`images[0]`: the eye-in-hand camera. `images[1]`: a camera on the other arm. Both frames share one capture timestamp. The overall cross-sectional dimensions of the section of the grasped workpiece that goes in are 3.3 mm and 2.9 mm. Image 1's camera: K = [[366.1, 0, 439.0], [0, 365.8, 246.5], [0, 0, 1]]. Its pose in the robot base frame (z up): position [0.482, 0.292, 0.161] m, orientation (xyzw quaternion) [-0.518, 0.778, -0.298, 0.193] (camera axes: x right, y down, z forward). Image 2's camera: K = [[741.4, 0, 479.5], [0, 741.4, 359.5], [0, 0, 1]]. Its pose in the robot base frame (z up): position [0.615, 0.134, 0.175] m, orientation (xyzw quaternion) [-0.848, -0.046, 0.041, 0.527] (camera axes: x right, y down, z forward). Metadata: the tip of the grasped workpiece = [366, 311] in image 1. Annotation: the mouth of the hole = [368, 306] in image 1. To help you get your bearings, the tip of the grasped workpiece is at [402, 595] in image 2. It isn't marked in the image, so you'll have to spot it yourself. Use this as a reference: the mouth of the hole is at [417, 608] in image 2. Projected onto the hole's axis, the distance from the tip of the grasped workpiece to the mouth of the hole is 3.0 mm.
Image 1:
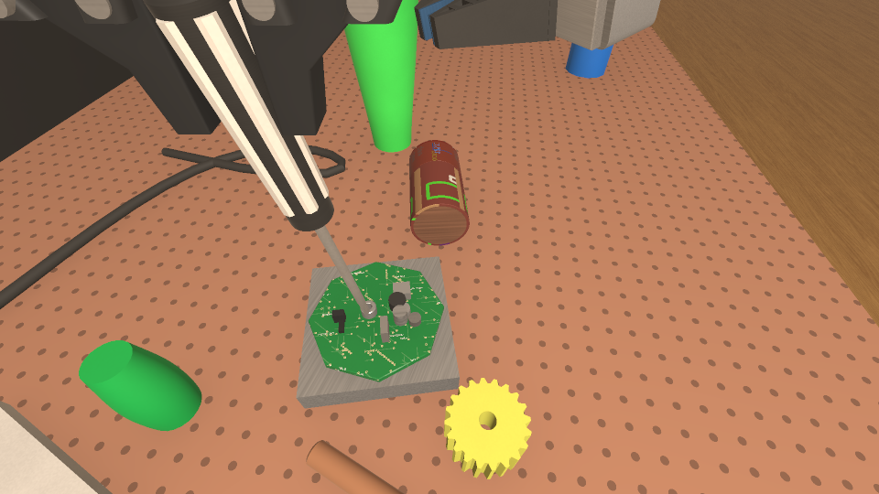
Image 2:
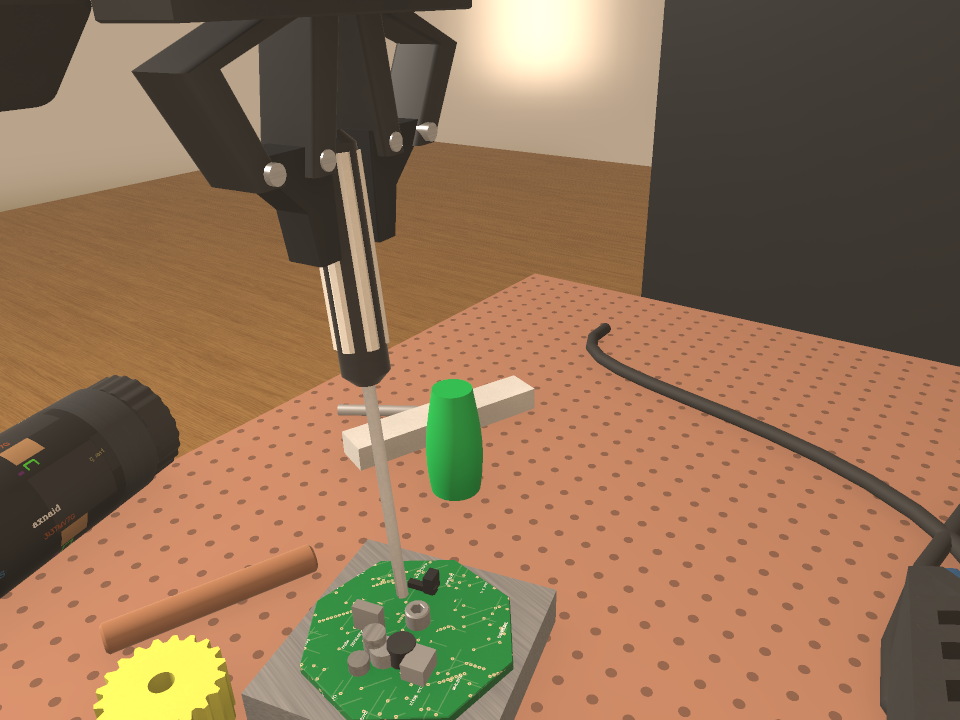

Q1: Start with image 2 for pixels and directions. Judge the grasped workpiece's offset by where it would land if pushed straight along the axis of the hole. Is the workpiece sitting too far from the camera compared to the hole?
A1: Yes

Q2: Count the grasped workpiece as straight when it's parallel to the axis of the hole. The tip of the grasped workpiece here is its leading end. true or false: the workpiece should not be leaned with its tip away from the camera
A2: false

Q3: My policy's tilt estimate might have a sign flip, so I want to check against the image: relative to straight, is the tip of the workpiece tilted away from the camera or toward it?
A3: The tip is tilted toward the camera.

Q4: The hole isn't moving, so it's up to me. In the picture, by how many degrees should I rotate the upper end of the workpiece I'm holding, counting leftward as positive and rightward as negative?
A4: -4°

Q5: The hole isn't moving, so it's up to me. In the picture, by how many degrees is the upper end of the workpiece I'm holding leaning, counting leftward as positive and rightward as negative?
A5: 4°
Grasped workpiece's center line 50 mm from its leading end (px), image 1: [331, 247]
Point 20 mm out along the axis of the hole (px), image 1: [361, 279]
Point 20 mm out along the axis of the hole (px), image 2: [412, 552]
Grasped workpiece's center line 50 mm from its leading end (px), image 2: [376, 433]
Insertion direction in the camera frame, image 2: [0.02, 0.90, 0.44]
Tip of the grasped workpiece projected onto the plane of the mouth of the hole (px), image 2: [403, 603]
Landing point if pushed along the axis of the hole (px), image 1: [367, 315]

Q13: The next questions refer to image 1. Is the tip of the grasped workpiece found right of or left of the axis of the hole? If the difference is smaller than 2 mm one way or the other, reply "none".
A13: none

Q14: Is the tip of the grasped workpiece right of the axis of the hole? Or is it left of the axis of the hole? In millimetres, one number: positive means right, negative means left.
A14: -1
